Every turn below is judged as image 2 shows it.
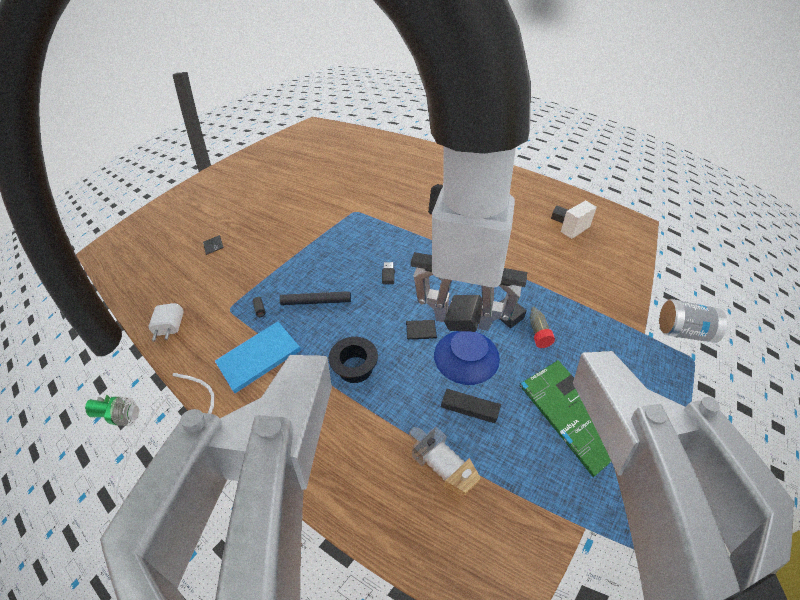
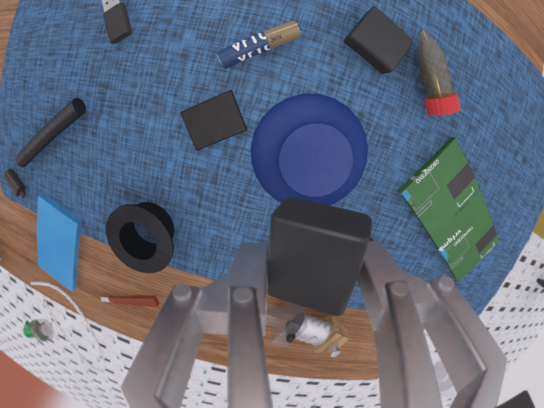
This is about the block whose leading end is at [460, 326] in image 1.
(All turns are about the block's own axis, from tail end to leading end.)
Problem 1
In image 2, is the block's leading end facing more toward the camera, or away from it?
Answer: Away
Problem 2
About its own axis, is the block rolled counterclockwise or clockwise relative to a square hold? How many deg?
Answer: Clockwise, 21°
